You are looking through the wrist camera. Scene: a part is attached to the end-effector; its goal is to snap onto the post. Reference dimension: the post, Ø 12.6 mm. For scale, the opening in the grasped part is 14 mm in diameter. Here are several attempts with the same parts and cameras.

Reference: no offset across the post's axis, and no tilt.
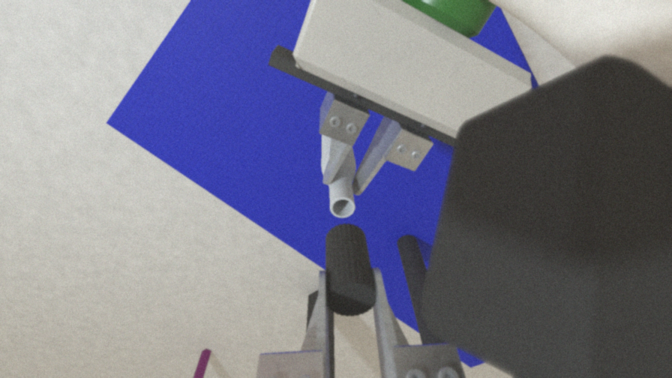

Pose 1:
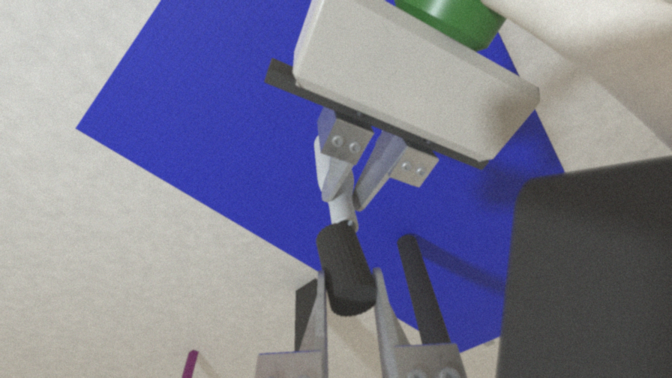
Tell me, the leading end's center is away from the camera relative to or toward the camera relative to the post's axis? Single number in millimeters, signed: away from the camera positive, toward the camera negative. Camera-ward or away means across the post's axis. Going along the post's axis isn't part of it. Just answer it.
-7
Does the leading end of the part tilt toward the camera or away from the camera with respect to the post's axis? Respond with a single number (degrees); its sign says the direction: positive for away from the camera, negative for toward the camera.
-3.2
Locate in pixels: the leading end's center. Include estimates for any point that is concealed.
(335, 238)
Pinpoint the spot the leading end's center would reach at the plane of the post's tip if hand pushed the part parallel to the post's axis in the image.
(333, 219)

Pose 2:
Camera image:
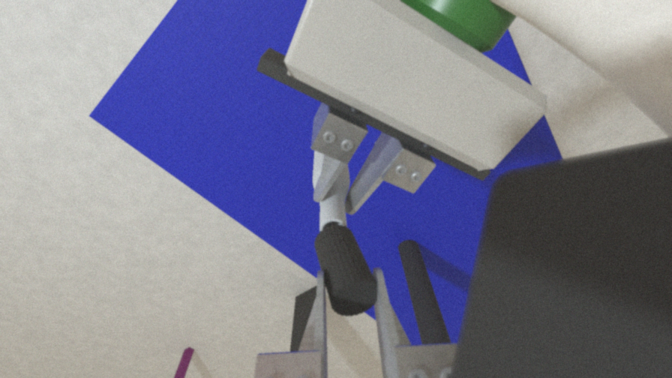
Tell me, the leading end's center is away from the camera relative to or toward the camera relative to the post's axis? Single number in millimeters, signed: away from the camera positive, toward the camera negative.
0
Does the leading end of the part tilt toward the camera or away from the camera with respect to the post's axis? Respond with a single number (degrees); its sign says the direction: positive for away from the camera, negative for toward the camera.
1.2
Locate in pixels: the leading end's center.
(334, 241)
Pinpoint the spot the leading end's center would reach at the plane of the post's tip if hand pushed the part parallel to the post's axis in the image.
(333, 229)

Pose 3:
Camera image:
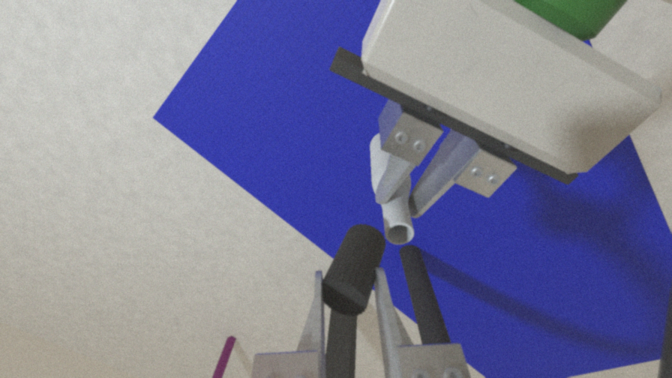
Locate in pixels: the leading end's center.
(365, 240)
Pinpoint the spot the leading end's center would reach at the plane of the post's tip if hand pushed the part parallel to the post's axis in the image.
(365, 233)

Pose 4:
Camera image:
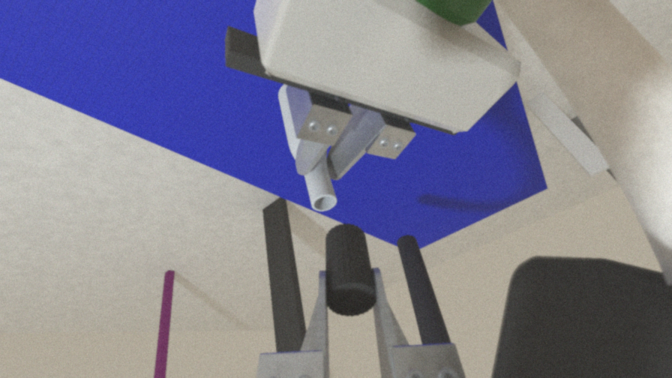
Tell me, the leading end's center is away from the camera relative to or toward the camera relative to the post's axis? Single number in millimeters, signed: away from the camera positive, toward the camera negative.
-2
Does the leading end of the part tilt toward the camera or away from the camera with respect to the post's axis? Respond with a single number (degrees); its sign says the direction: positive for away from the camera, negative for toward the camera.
20.2
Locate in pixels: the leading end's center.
(345, 239)
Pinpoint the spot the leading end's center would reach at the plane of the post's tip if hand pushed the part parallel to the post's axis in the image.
(333, 198)

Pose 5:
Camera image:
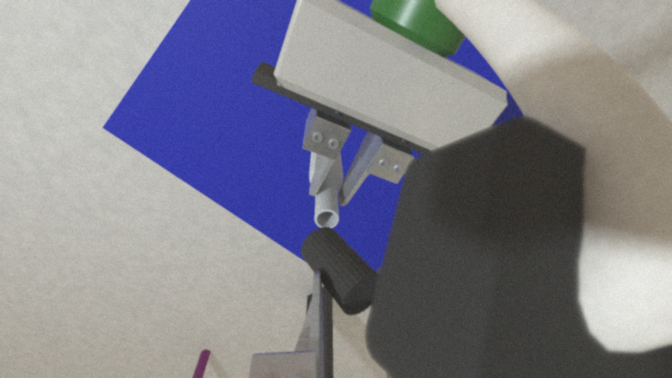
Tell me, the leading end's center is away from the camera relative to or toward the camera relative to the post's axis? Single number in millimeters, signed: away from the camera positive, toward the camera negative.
-7
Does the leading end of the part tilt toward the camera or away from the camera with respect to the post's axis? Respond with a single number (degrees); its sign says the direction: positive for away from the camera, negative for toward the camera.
1.5
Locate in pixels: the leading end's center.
(319, 244)
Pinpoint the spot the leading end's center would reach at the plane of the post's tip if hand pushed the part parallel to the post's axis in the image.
(320, 208)

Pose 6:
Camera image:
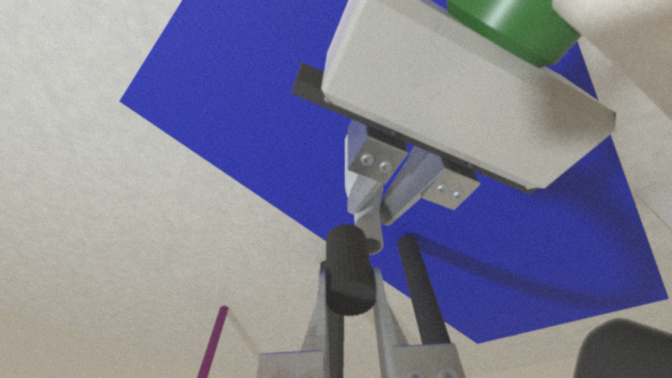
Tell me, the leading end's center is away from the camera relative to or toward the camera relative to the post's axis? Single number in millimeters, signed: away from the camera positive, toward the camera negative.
-7
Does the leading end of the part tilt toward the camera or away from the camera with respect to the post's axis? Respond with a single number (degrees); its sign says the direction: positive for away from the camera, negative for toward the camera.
7.6
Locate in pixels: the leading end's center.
(345, 240)
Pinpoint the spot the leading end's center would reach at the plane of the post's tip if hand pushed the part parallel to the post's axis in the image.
(345, 236)

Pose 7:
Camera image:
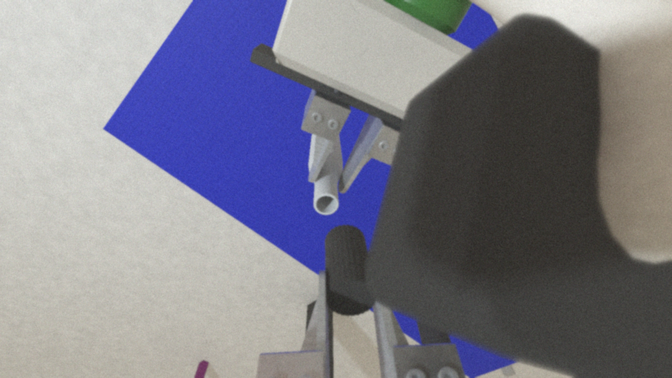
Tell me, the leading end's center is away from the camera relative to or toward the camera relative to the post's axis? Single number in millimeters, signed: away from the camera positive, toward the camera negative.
3
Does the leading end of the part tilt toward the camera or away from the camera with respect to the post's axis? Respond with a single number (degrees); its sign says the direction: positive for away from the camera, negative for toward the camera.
1.1
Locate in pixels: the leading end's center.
(344, 241)
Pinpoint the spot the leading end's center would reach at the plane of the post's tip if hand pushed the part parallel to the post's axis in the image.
(342, 209)
